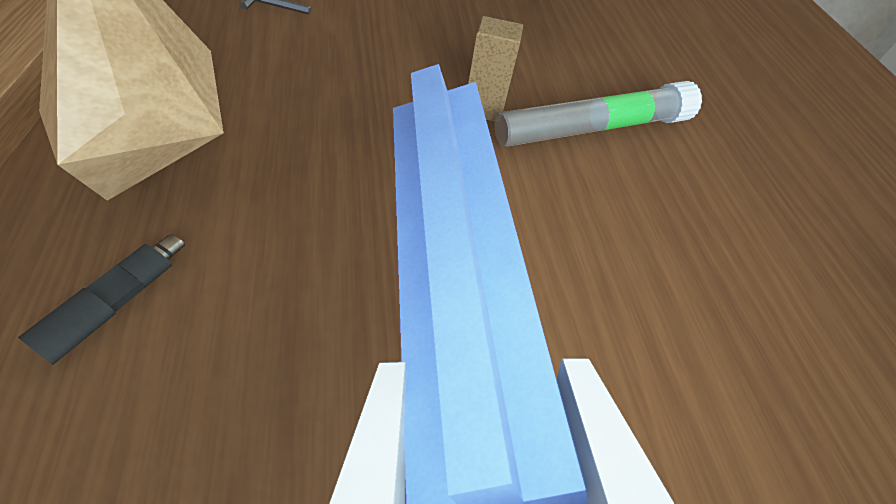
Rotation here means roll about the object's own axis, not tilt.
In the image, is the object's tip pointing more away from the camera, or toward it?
away

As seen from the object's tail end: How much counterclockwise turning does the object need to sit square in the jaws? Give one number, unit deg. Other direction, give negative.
-16

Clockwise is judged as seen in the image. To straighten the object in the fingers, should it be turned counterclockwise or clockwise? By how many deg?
16° clockwise
